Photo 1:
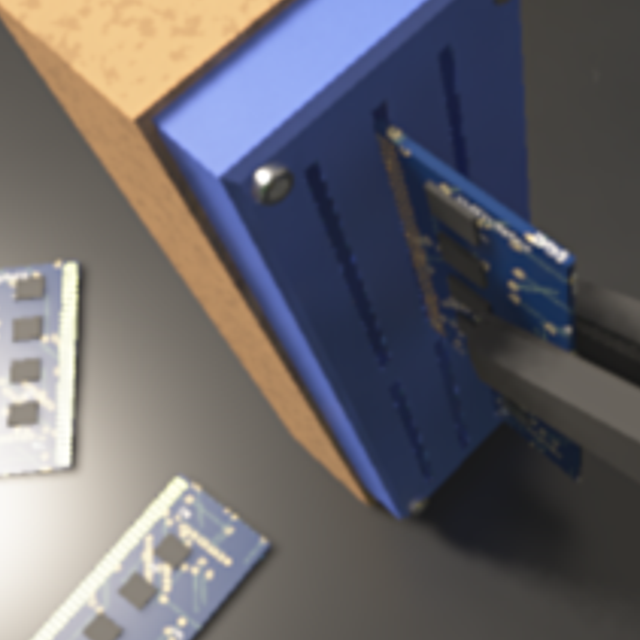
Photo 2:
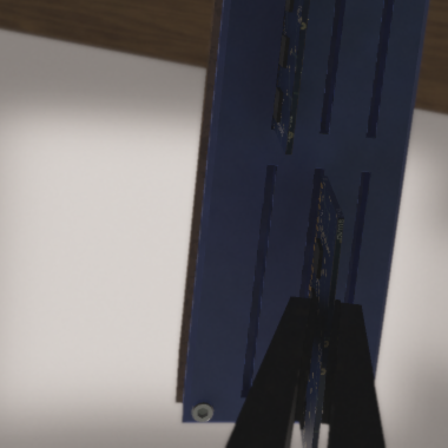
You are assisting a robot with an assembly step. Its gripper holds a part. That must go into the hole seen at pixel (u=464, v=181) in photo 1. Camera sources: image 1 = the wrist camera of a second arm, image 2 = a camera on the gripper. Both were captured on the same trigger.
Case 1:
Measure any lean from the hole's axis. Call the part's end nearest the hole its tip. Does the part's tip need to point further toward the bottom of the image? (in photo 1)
No
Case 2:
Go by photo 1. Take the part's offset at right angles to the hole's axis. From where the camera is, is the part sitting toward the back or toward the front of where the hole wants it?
front
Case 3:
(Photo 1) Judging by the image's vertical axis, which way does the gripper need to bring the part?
Up
